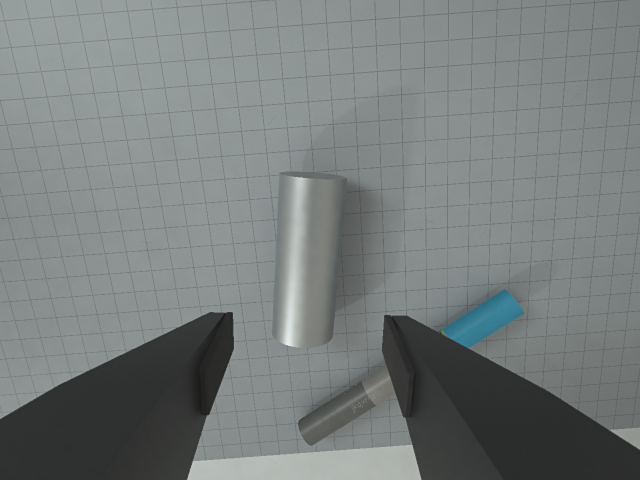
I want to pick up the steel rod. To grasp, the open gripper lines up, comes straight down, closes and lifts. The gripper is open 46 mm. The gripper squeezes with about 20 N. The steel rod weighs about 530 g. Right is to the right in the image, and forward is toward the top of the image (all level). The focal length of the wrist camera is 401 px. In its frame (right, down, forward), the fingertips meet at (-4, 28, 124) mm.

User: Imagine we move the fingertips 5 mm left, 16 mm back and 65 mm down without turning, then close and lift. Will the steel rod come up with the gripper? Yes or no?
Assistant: No

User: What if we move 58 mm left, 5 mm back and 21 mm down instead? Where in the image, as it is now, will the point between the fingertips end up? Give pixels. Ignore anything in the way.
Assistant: (147, 319)

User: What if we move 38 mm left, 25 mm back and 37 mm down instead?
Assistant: (218, 346)
